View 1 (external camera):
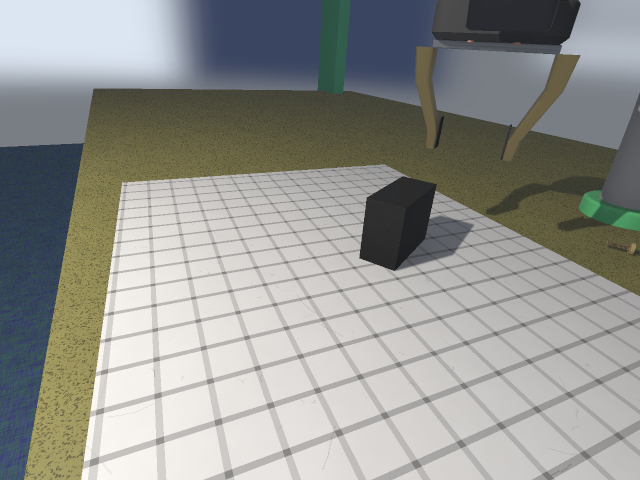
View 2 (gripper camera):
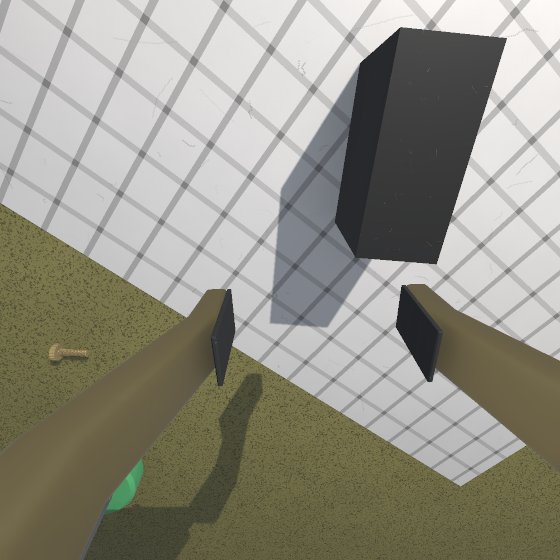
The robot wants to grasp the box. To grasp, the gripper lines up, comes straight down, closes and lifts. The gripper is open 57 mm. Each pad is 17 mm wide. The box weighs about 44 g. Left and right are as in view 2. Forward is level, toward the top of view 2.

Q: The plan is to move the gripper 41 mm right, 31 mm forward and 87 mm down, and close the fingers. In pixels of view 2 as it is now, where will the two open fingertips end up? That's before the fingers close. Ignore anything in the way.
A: [326, 182] and [430, 178]

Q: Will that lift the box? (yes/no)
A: yes

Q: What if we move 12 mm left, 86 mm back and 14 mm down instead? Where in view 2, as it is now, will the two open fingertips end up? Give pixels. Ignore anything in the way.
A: [224, 445] and [338, 443]

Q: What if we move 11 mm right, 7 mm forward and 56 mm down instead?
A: [269, 241] and [384, 238]

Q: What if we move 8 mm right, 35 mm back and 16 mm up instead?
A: [256, 419] and [420, 417]

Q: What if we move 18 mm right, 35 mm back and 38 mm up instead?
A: [286, 484] and [487, 481]
